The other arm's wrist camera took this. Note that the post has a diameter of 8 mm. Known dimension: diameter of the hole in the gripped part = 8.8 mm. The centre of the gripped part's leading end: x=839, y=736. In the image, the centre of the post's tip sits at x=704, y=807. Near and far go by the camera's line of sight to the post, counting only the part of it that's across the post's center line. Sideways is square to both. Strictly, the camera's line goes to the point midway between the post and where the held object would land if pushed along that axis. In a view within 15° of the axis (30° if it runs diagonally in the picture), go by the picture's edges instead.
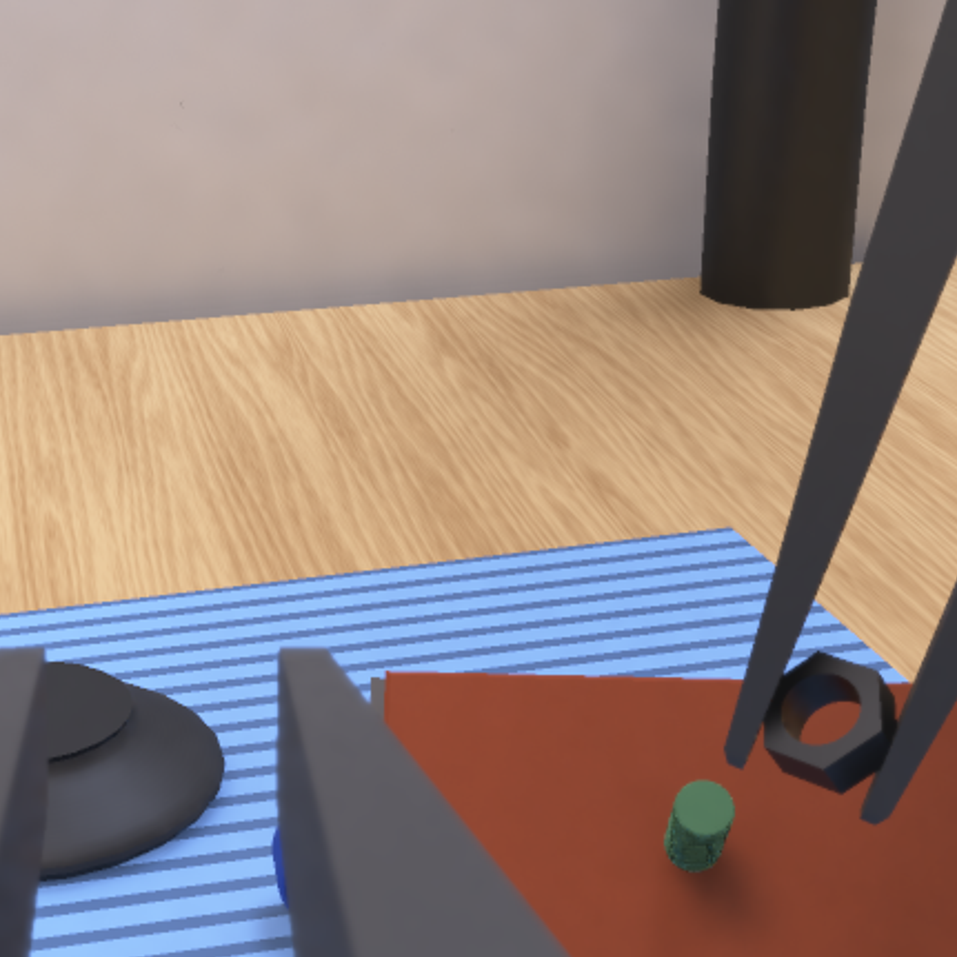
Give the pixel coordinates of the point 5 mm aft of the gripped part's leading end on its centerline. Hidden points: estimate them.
x=825, y=716
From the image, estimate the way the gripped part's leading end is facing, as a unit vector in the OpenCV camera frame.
[0.53, 0.51, 0.67]
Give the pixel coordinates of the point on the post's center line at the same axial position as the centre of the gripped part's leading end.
x=737, y=705
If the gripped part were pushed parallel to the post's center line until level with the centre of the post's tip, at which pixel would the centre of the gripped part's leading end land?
x=791, y=835
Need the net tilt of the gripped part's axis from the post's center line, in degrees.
26
